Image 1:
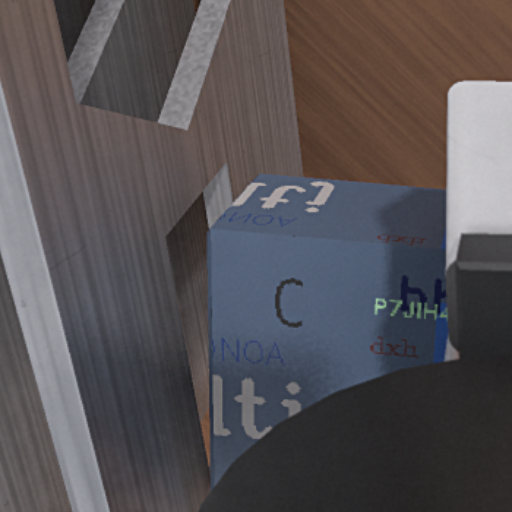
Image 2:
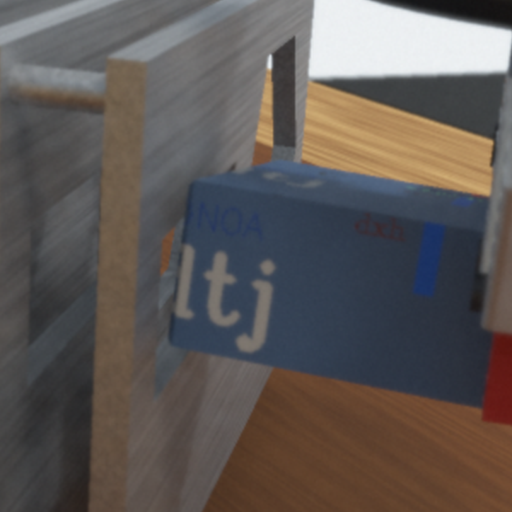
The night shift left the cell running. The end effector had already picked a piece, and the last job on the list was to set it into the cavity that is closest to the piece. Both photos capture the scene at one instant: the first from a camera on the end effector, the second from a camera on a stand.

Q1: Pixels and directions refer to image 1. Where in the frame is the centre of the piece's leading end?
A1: [232, 349]
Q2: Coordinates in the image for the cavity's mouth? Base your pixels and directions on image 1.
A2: [222, 335]
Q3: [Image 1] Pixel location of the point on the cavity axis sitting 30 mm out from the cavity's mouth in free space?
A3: [405, 344]
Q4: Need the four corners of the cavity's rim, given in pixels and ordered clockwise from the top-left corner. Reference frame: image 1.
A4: [226, 161], [264, 409], [217, 510], [165, 237]
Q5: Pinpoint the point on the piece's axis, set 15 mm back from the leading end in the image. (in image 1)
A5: [328, 358]
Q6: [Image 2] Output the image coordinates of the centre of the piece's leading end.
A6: [225, 242]
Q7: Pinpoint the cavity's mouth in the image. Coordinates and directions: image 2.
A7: [198, 271]
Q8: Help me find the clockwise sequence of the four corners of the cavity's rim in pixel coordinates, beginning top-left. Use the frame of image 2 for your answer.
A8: [236, 160], [226, 296], [153, 404], [162, 239]
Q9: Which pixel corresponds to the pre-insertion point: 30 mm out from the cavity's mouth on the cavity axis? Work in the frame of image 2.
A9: [394, 296]
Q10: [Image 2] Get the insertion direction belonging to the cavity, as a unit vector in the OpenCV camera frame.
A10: [-0.99, -0.13, 0.11]
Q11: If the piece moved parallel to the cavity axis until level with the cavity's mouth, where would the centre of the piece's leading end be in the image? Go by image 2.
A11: [202, 239]
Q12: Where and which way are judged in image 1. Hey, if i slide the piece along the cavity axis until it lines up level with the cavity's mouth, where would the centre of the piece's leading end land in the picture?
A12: [210, 348]
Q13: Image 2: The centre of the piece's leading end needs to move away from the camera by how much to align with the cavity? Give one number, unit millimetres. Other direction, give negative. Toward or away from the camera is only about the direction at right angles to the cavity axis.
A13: 0.3
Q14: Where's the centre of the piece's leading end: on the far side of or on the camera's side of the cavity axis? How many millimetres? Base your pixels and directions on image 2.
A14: 0.3 mm to the camera's side
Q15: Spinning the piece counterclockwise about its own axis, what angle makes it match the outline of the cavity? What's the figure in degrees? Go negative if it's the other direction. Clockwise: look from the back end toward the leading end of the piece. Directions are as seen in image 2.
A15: 8
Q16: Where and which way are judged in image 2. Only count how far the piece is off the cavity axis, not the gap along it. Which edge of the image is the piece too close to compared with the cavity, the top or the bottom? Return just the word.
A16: top
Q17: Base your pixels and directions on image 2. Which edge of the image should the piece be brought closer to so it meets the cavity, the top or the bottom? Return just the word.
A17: bottom
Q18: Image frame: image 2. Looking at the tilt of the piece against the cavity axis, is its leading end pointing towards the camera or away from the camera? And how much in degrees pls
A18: 4° away
